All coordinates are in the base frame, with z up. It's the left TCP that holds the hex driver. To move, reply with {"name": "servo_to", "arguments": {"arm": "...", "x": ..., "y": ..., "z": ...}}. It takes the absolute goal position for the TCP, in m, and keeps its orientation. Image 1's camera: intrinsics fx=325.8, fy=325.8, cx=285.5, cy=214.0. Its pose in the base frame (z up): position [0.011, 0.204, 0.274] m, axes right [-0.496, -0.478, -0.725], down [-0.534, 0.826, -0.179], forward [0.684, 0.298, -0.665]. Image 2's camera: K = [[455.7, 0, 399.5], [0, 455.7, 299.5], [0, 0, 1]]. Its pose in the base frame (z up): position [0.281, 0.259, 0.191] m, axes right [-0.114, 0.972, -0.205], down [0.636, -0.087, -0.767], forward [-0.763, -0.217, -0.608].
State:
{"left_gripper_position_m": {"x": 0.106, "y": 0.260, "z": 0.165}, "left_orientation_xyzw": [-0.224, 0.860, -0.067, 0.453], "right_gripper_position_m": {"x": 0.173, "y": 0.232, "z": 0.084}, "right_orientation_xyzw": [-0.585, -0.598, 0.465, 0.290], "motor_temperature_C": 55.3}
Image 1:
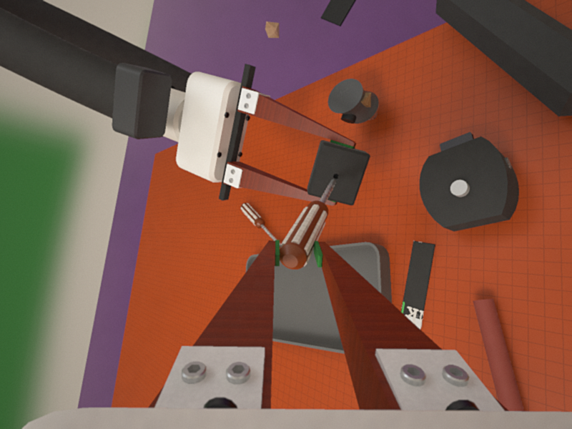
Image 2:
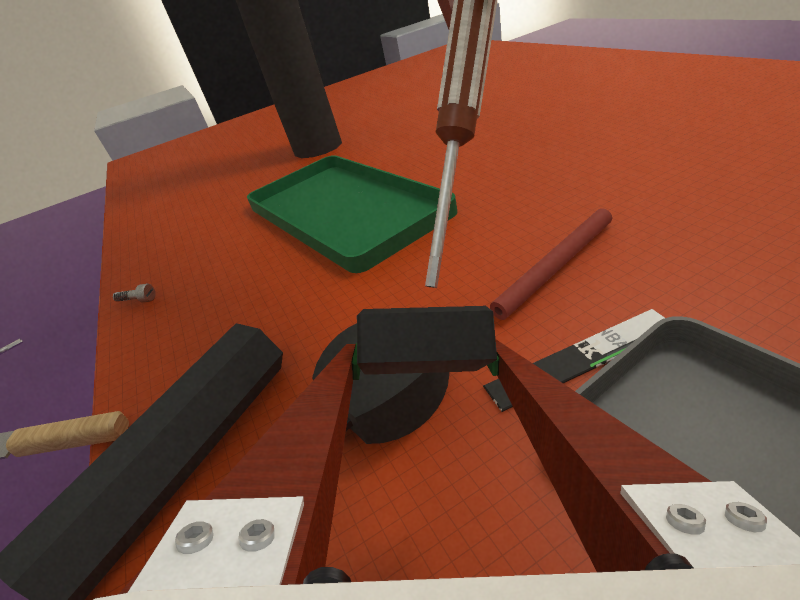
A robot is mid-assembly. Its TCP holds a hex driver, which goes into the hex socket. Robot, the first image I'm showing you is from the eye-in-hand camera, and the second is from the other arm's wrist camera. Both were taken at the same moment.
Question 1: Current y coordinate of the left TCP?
0.260
